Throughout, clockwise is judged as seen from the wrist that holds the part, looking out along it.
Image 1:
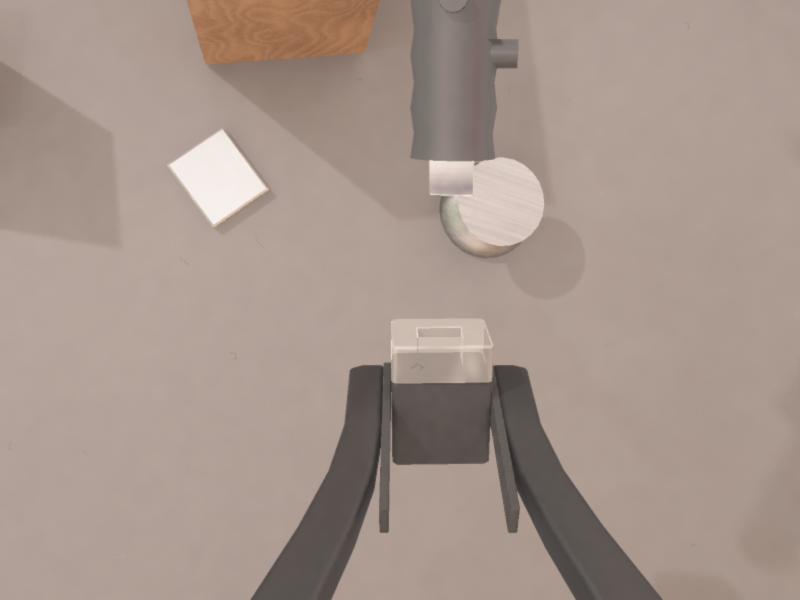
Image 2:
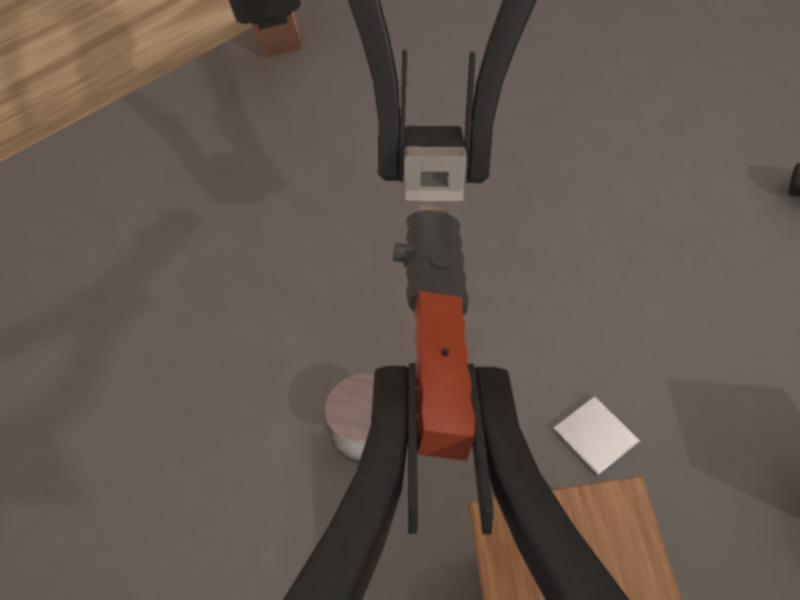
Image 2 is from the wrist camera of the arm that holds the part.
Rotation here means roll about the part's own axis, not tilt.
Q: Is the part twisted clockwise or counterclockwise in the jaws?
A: Clockwise
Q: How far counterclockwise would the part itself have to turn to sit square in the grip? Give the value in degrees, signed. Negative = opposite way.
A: 9
